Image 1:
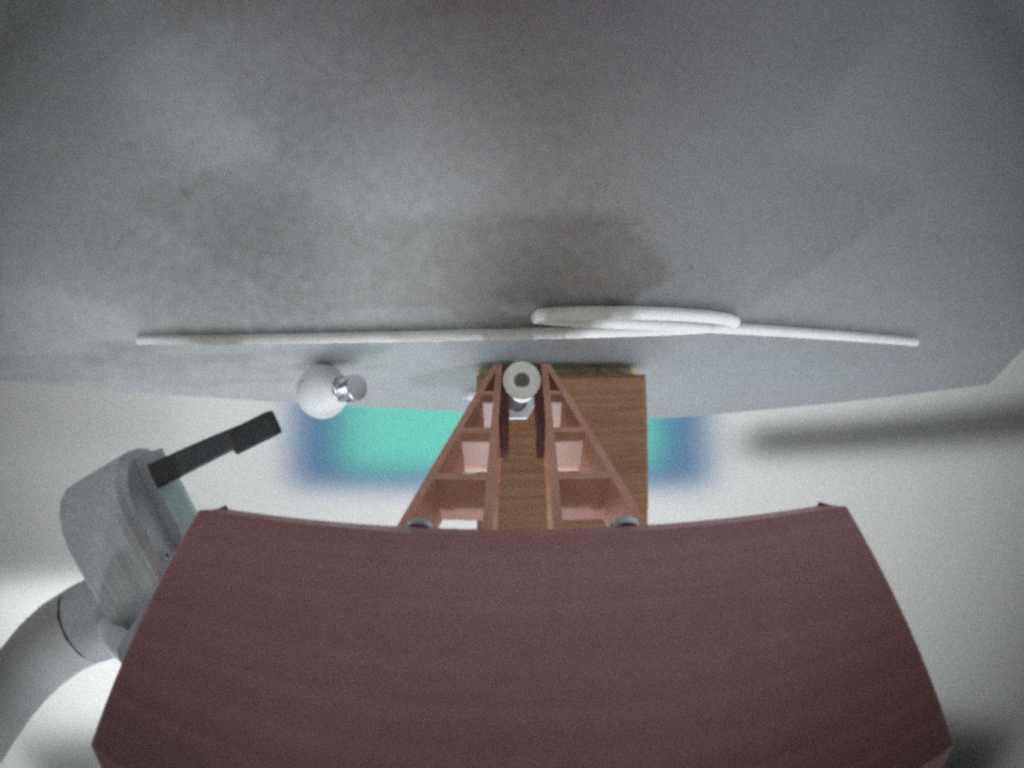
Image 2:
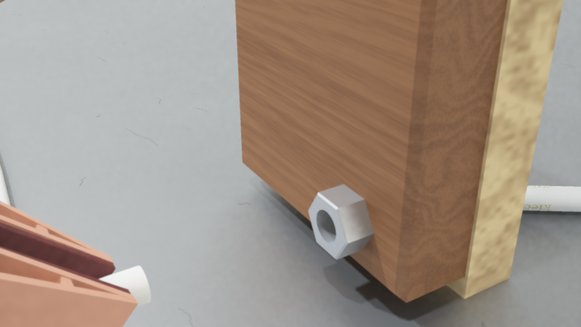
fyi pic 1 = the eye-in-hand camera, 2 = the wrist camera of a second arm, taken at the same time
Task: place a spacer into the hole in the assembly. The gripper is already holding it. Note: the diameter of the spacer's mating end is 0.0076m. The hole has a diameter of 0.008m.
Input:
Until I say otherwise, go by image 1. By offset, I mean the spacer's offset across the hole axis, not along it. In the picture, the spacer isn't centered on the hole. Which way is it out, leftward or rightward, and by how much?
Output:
Rightward, 2 mm
